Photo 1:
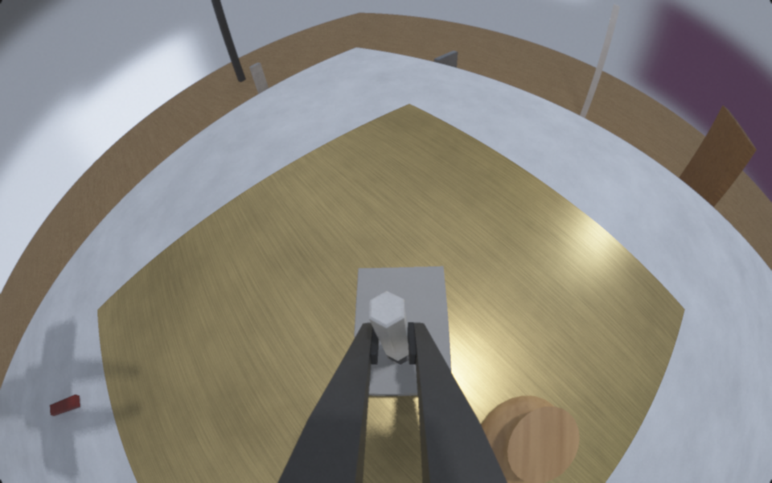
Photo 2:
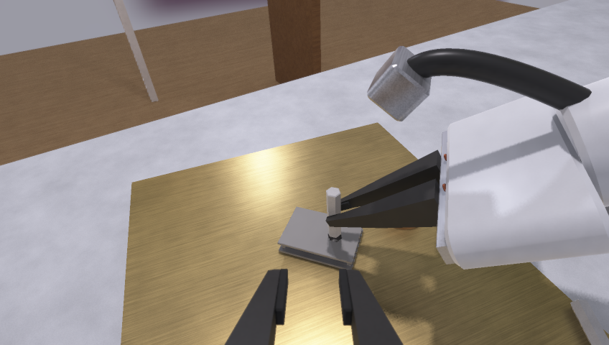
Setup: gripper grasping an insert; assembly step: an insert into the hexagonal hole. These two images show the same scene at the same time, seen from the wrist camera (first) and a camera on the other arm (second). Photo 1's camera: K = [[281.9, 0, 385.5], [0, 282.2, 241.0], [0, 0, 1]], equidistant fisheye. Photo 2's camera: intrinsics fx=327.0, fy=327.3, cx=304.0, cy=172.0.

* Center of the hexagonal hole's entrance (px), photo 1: (400, 351)
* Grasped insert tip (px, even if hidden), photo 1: (397, 348)
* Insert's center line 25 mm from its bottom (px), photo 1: (393, 333)
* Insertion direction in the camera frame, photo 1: [0.06, 0.56, 0.83]
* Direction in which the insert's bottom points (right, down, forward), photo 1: [0.11, 0.58, 0.81]
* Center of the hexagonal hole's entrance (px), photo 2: (335, 235)
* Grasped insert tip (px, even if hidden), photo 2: (334, 233)
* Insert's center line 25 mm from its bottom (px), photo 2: (333, 214)
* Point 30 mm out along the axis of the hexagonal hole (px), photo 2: (335, 212)
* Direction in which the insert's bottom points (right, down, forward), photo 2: [0.08, 0.75, 0.66]
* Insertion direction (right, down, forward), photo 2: [0.04, 0.77, 0.63]
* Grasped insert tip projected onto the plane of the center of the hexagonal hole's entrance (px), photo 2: (334, 236)
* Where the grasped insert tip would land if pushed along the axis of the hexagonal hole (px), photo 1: (398, 350)
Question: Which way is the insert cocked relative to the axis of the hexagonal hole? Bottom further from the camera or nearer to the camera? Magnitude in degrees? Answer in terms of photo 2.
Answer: 2.0° further
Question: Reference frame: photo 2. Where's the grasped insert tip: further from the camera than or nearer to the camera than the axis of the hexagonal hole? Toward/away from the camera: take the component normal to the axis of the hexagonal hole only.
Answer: Nearer
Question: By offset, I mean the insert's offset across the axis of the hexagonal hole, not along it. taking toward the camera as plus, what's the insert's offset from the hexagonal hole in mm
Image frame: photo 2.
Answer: +0.9 mm
